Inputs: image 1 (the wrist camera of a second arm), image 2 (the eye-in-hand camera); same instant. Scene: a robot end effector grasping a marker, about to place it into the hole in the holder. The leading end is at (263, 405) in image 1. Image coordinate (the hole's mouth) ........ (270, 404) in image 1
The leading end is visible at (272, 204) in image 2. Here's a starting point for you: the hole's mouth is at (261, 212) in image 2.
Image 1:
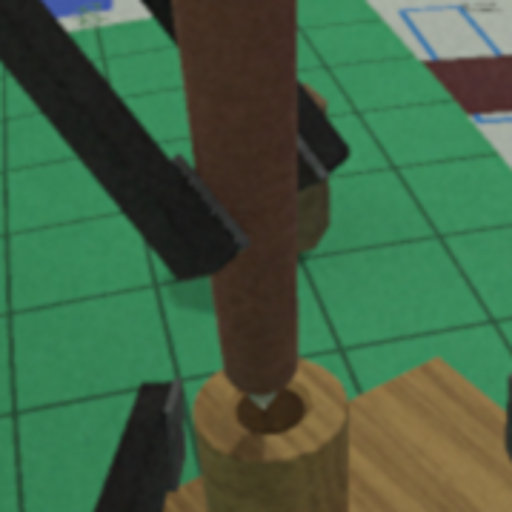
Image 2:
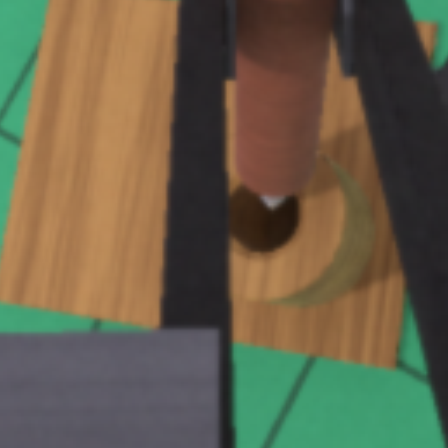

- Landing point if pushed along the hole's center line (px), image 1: (264, 414)
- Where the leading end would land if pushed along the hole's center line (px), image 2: (275, 205)
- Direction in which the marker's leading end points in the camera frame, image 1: [0.01, 0.41, 0.91]
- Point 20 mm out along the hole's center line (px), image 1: (264, 323)
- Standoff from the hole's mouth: 2.4 mm

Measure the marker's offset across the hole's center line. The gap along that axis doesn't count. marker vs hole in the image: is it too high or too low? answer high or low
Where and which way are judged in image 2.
high

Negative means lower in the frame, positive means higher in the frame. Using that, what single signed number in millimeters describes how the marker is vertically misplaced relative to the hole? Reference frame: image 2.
+1.2 mm
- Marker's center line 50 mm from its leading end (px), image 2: (281, 61)
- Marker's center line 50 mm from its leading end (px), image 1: (252, 260)

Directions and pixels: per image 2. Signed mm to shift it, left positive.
2.6 mm

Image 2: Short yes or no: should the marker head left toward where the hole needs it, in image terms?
Yes
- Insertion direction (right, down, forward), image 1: [0.04, 0.72, 0.70]
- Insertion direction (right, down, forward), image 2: [0.26, 0.25, 0.93]
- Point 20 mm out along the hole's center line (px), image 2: (233, 200)

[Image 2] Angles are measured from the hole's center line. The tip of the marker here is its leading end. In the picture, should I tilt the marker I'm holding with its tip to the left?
No

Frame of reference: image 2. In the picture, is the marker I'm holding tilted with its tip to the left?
Yes

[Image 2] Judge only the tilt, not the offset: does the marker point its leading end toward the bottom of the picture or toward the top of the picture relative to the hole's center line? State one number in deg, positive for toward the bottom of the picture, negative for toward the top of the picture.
17

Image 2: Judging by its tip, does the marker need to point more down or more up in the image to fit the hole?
up

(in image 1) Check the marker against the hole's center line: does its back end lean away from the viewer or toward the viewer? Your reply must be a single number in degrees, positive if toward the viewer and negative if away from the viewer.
22
